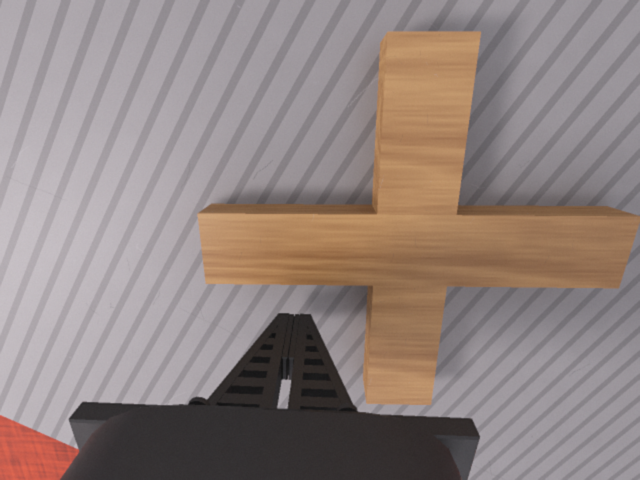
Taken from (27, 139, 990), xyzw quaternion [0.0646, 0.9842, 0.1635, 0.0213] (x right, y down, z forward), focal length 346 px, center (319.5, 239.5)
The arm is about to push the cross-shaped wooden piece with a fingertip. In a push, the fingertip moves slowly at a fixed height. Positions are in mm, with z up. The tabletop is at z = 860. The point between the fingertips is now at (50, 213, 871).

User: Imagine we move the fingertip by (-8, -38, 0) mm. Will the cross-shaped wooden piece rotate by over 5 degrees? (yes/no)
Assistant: yes

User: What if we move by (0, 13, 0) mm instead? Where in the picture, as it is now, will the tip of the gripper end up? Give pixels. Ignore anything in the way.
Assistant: (299, 351)
